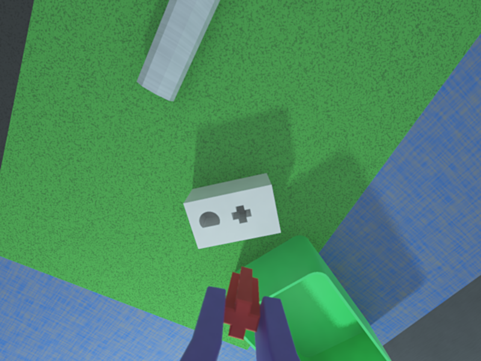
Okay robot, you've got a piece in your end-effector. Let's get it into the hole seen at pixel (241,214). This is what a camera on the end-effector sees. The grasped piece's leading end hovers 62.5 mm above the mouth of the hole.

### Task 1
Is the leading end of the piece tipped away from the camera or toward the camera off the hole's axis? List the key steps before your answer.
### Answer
Leading end at (244, 280)
30 mm back along its center line: (241, 304)
If it were straight, that would be at (244, 322)
The difference has a component of 15.2 px toward the camera
At about 1.5 px/mm, that's 15.2 / 1.5 = 10.1 mm
Its rear end leans asin(10.1 / 30) = 20° that way, so its leading end points away from the camera
Answer: Away
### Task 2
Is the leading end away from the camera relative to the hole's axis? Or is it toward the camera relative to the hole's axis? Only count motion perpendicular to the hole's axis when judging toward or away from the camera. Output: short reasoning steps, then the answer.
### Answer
Leading end at (244, 280), hole at (241, 214)
Gap along the axis ≈ 62.5 mm
Pushed straight in, it lands at (243, 230)
Its miss has a component of 15.9 px away from the camera
Scale that way ≈ 0.98 px/mm
Offset = 15.9 / 0.98 = 16.2 mm
Answer: Away
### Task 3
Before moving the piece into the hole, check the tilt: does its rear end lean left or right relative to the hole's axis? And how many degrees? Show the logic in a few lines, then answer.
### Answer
Leading end at (244, 280)
30 mm back along its center line: (241, 304)
If it were straight, that would be at (244, 322)
The difference has a component of 3.1 px left
At about 1.94 px/mm, that's 3.1 / 1.94 = 1.6 mm
Its rear end leans asin(1.6 / 30) = 3° that way, so its leading end points right
Answer: 3 degrees left
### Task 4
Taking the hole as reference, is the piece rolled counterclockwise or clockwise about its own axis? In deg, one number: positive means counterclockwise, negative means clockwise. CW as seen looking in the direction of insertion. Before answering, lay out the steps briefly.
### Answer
Across its leading end, its midline runs from (232, 277) to (255, 283)
Matched to the hole, that would run from (232, 282) to (255, 277)
So it's rolled about 25° clockwise
Answer: -25
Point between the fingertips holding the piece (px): (240, 308)
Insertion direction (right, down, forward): [0.00, -0.30, 0.95]
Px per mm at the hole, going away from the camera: 1.0
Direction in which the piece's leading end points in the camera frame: [0.06, 0.04, 1.00]
